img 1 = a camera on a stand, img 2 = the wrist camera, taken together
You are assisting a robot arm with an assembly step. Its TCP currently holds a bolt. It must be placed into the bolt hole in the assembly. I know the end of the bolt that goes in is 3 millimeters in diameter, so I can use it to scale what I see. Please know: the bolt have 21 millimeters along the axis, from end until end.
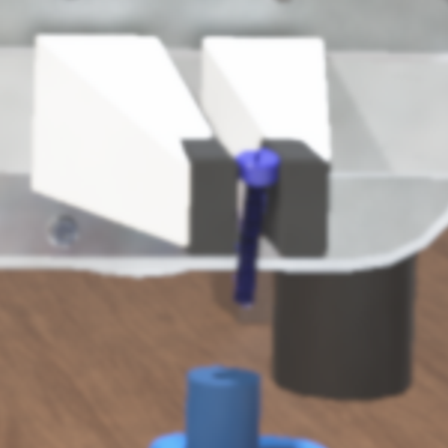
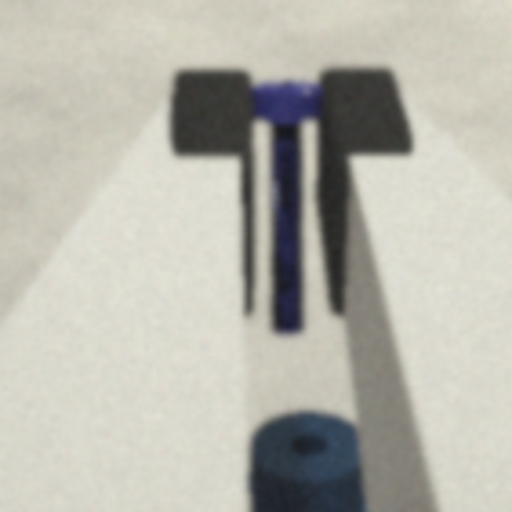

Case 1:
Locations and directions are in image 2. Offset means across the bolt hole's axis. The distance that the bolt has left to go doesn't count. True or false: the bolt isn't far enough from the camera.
False

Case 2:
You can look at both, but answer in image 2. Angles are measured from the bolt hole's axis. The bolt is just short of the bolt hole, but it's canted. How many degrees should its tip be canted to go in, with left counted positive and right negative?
+2°

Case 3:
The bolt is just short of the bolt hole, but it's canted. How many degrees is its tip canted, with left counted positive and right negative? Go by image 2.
-2°

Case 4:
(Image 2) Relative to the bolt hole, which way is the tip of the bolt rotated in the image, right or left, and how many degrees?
Right, 2 degrees

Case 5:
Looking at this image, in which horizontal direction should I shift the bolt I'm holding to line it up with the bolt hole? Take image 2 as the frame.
To the right.

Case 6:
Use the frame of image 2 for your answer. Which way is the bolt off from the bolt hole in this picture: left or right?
left

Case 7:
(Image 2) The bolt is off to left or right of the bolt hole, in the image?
Left

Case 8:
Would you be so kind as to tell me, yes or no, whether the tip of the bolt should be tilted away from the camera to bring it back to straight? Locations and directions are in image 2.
Yes
